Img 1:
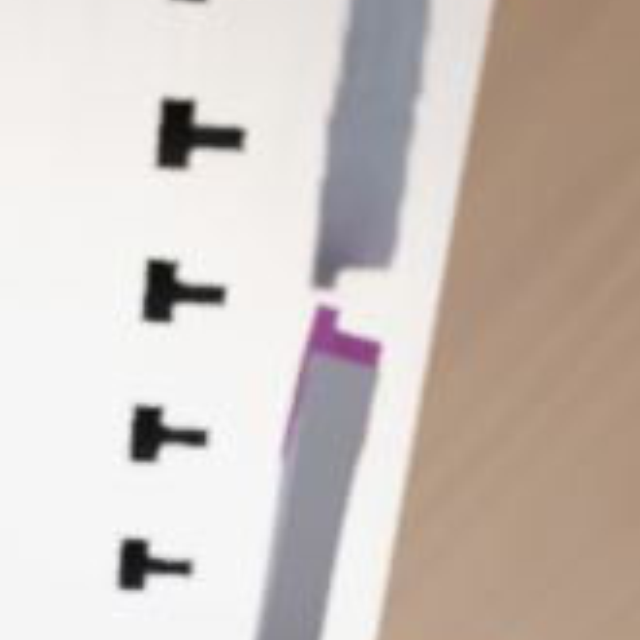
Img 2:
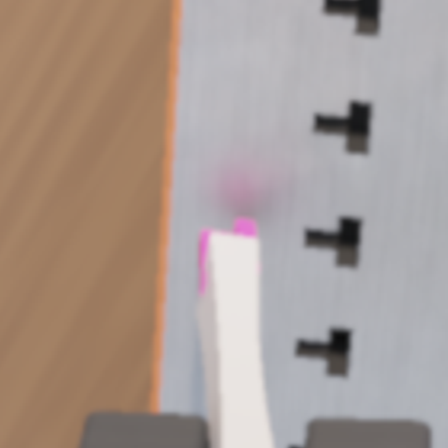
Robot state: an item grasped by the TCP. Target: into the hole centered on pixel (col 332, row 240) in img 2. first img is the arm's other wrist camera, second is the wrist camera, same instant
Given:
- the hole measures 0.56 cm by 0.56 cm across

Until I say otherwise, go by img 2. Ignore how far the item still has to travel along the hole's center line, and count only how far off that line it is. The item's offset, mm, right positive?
-10.2 mm
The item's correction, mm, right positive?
10.2 mm
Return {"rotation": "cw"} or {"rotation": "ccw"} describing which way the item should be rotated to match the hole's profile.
{"rotation": "ccw"}
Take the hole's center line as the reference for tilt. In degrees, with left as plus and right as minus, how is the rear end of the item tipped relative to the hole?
-9°
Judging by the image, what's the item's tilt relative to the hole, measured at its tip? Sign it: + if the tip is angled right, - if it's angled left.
-9°
